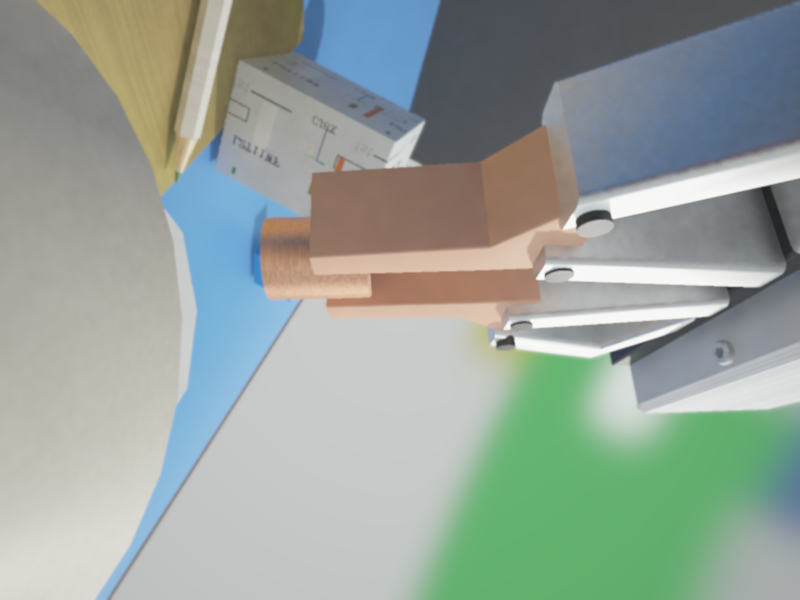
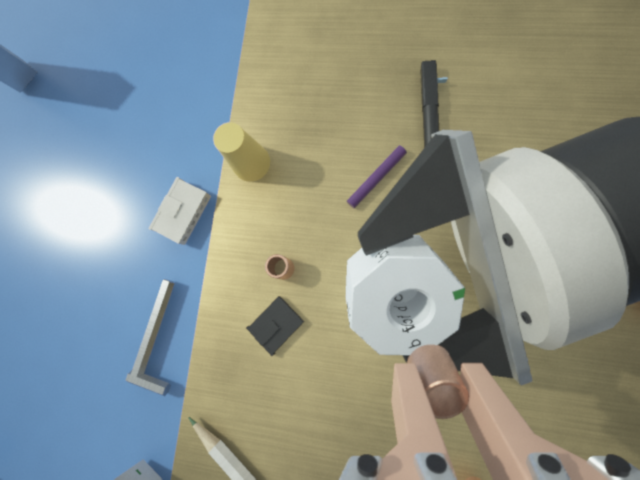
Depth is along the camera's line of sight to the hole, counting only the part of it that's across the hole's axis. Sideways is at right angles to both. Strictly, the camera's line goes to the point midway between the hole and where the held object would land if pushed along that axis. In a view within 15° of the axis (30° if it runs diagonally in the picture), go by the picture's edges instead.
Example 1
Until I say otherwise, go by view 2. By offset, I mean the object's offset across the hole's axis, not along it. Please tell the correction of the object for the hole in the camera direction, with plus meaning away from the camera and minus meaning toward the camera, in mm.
-7.8 mm
